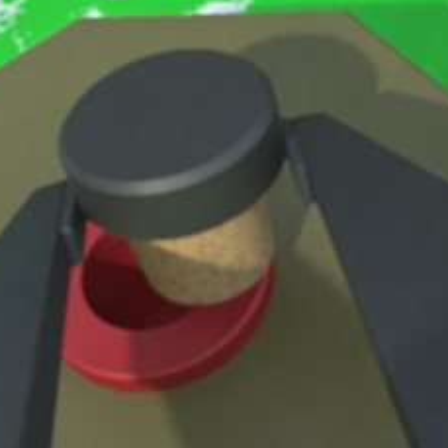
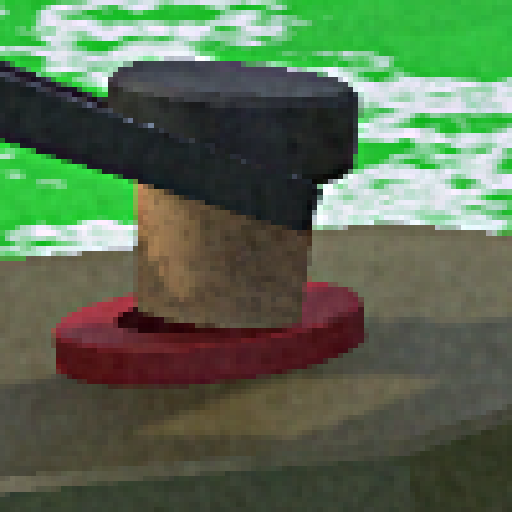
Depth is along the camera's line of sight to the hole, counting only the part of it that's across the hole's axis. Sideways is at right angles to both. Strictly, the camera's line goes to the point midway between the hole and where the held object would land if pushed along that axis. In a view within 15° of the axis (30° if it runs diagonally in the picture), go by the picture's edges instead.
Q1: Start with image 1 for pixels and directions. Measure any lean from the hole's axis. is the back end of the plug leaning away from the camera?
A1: yes
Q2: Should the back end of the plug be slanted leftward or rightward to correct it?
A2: It should be slanted leftward.
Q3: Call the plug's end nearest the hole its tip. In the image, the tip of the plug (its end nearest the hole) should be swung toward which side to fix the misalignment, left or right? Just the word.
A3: right
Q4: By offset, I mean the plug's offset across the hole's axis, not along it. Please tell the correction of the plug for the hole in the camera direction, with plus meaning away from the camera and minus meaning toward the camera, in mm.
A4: +3.6 mm
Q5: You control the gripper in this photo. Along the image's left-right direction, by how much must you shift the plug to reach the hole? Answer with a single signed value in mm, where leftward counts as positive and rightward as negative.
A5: +7.6 mm
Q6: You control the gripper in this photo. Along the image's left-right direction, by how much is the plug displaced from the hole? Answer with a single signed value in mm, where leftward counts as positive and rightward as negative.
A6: -7.6 mm
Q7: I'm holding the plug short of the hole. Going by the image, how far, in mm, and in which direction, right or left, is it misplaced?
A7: 7.6 mm, right
